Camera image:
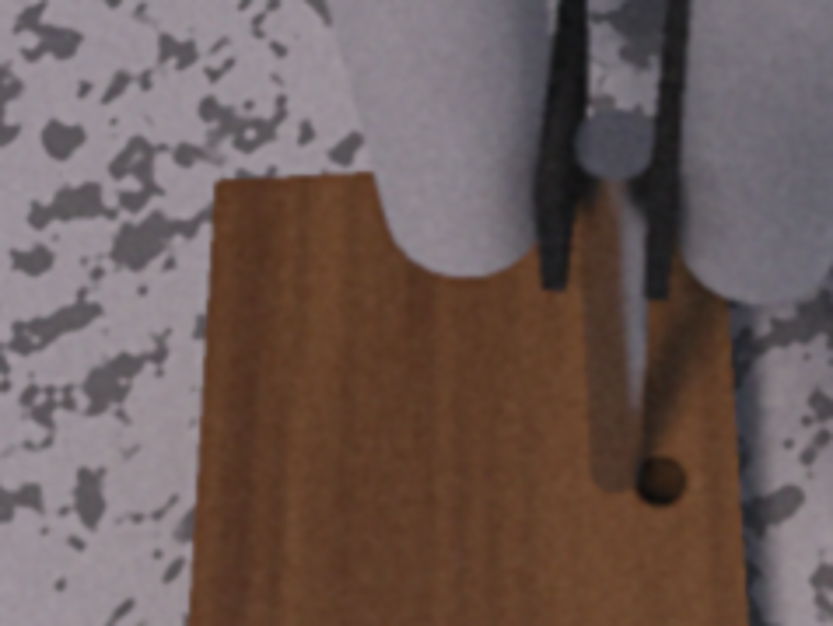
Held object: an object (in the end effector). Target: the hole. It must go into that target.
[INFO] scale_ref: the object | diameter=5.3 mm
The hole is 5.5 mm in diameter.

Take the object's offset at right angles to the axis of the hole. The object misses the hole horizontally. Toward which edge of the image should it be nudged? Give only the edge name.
right

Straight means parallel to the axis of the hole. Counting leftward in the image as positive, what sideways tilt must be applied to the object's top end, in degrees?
3°

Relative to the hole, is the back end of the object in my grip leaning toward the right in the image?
Yes

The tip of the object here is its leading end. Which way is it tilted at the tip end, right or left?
left
